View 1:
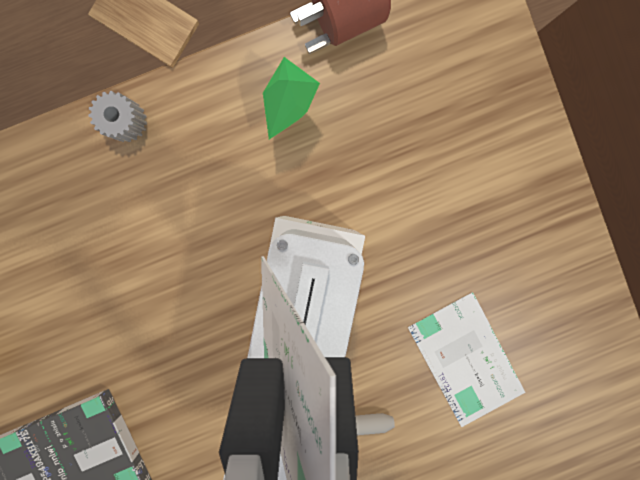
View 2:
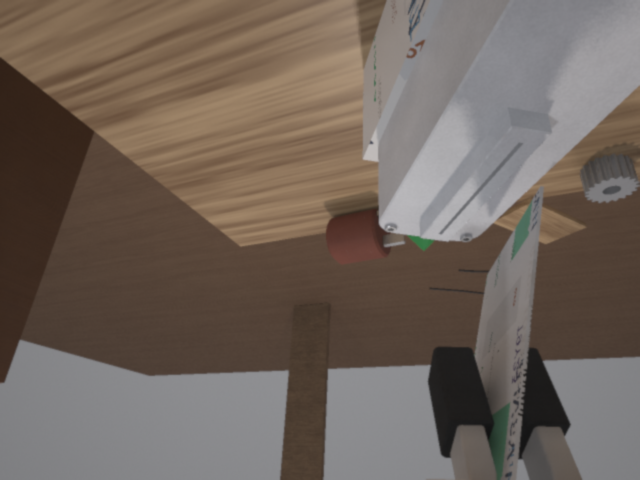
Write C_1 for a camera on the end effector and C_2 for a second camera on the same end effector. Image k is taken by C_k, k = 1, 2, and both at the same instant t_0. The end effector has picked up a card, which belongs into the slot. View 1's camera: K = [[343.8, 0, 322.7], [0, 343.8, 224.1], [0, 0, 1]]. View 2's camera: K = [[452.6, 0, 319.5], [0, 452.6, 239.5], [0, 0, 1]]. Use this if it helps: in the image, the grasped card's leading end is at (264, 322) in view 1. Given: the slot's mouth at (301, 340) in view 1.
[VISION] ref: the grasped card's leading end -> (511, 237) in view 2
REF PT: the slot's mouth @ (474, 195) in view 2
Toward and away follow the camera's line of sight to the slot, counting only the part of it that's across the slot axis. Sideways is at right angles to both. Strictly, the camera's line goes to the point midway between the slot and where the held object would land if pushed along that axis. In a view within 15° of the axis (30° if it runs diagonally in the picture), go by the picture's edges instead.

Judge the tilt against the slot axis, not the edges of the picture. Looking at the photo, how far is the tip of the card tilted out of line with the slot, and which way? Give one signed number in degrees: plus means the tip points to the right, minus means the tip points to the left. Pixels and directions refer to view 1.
-16.3°
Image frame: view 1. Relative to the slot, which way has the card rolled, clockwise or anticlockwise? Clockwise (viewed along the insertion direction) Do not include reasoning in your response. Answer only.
Anticlockwise
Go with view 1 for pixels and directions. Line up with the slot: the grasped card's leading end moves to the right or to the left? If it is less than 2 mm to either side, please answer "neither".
Right
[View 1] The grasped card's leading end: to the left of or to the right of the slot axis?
Left
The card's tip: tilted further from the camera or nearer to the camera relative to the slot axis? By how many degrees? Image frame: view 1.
Nearer, 0.8 degrees
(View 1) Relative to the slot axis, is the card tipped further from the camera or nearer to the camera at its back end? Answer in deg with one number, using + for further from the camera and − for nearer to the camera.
0.8
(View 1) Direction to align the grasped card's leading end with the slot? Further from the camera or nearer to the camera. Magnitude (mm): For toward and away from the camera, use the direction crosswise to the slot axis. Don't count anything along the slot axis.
Further, 7.0 mm
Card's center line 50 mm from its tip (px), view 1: (289, 397)
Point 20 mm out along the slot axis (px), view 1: (298, 360)
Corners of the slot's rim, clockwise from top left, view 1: (311, 280), (314, 280), (290, 399), (287, 399)
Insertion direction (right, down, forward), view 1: [-0.03, -0.04, 1.00]
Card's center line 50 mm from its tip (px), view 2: (492, 380)
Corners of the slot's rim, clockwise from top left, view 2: (516, 144), (521, 145), (442, 233), (439, 232)
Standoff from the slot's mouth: 8.9 mm
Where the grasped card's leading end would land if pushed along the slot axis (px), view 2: (507, 214)
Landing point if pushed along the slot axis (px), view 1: (267, 315)
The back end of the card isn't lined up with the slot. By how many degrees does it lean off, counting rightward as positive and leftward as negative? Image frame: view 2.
-12.8°
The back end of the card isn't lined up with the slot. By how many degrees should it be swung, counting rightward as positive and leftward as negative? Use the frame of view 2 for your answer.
+12.8°
